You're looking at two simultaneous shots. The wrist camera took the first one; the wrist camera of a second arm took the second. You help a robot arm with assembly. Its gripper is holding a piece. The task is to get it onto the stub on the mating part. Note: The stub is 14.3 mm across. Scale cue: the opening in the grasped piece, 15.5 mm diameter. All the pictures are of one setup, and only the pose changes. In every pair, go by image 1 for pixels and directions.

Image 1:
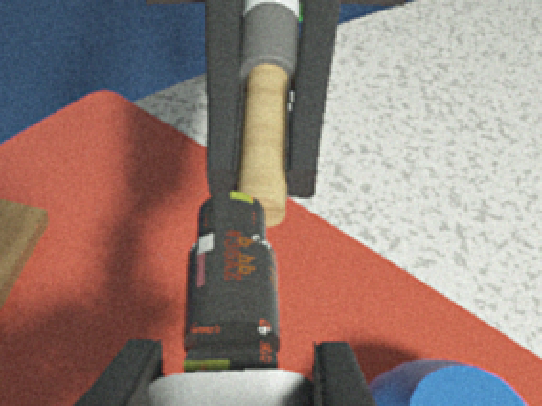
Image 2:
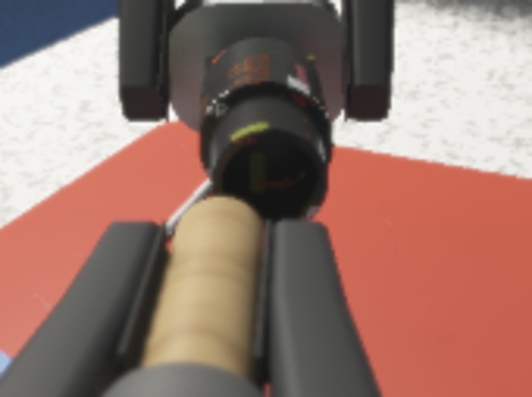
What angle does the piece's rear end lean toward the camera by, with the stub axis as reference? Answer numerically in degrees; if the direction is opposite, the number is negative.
5
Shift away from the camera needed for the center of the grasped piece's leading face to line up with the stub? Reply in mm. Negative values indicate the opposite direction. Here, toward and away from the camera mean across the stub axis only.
6.4
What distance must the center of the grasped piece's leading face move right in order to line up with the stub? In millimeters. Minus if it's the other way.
8.1
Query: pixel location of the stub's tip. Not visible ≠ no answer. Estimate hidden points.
(260, 212)
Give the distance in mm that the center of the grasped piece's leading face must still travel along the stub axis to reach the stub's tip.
6.1 mm

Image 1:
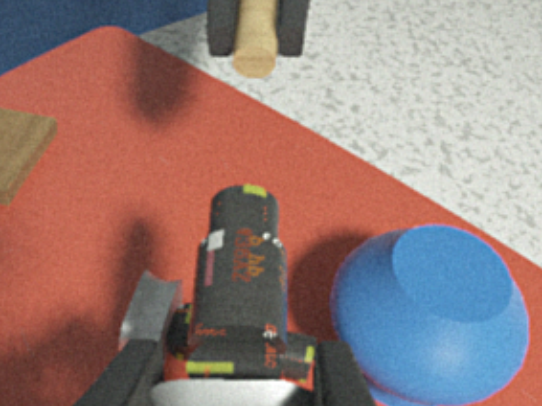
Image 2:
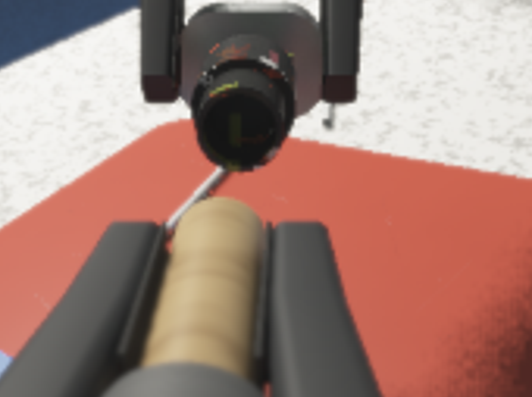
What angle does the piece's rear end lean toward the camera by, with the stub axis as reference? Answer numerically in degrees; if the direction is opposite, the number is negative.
0
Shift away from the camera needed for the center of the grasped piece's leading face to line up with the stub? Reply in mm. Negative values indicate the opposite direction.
0.0
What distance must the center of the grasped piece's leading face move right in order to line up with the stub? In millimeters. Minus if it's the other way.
0.0
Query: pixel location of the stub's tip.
(254, 62)
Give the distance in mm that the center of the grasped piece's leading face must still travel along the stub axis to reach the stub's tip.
59.3 mm

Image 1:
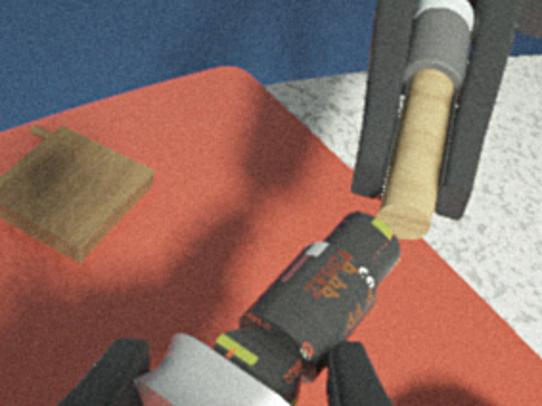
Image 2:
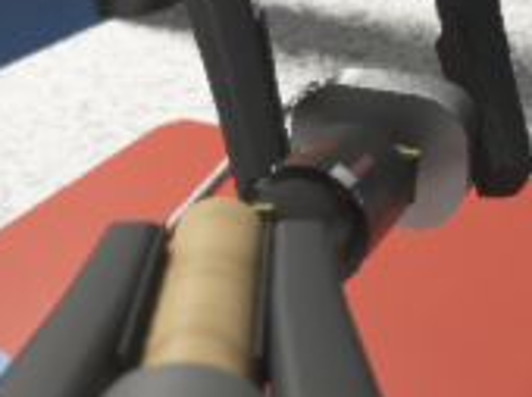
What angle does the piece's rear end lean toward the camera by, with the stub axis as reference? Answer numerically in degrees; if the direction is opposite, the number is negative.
1
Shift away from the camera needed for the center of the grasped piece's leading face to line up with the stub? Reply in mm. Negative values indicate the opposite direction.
-5.4
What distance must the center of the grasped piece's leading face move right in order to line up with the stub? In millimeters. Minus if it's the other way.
7.3
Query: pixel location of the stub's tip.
(404, 222)
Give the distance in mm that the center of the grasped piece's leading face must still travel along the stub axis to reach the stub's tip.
3.4 mm

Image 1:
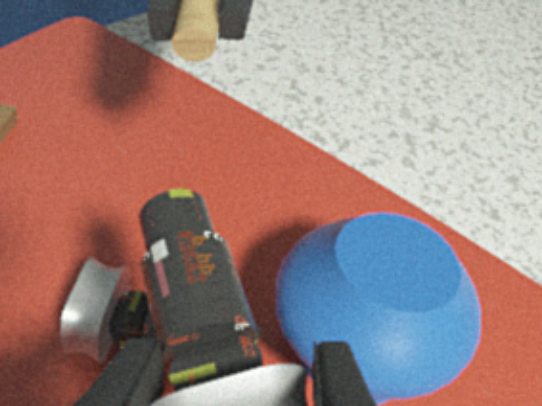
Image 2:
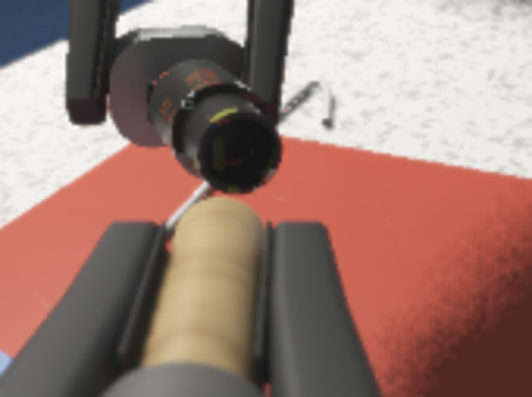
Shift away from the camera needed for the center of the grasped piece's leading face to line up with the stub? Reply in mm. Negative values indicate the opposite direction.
-6.0
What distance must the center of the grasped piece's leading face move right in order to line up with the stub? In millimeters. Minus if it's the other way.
-1.3
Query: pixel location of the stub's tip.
(193, 45)
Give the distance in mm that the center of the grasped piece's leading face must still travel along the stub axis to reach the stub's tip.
62.7 mm

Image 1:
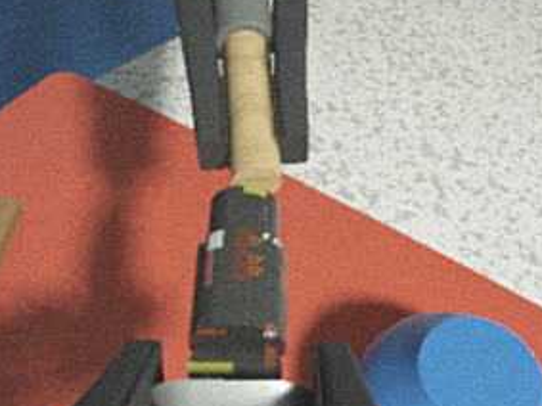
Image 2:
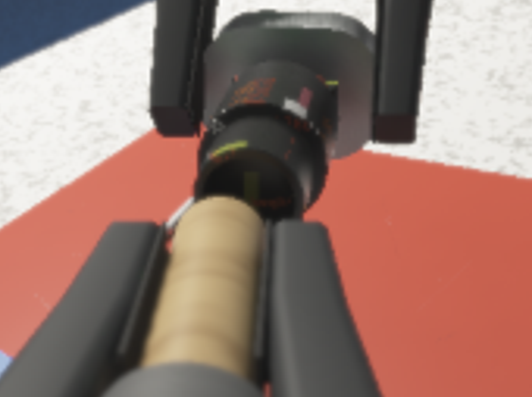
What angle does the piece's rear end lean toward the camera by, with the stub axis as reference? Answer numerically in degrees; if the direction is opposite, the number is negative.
3
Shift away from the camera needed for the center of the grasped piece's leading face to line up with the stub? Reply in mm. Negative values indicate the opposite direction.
2.9
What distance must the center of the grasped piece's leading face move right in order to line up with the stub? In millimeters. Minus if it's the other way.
3.8
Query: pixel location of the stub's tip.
(256, 182)
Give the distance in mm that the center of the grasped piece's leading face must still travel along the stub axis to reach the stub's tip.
9.5 mm

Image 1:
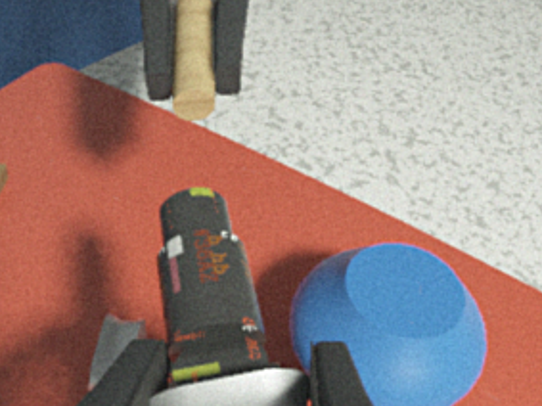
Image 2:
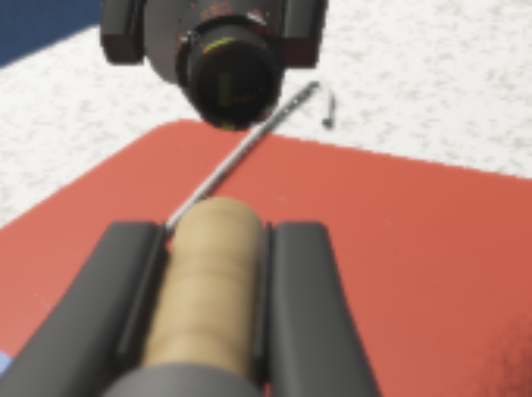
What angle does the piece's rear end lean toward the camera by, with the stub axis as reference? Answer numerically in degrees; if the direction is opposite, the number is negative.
1
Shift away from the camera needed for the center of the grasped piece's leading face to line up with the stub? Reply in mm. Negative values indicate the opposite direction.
10.9
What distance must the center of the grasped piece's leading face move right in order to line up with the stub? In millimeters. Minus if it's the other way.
0.8
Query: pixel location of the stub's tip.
(193, 105)
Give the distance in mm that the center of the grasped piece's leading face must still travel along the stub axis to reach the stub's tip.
52.3 mm
